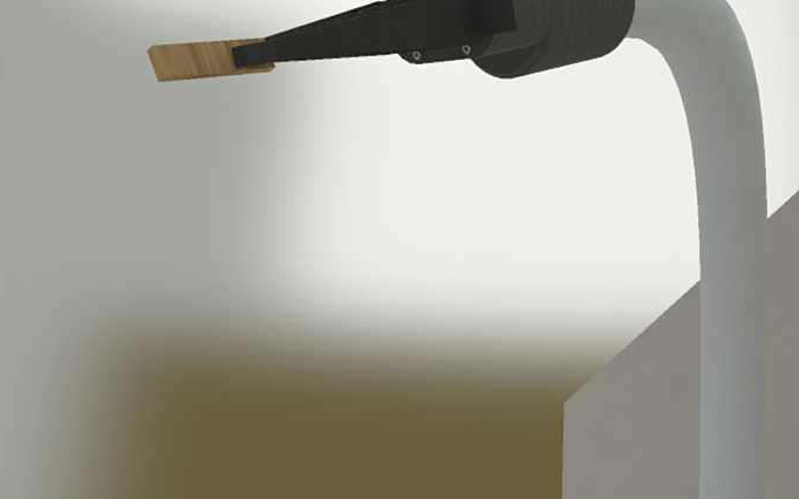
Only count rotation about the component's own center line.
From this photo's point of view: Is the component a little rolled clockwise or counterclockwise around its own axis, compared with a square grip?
Counterclockwise
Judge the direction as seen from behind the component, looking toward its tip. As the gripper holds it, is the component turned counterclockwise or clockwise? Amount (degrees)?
21° clockwise
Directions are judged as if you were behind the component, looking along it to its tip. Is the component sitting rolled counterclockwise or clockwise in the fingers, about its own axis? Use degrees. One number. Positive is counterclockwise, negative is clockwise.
-21
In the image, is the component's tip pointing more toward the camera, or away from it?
Toward
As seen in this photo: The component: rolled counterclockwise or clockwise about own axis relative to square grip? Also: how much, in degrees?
21° counterclockwise
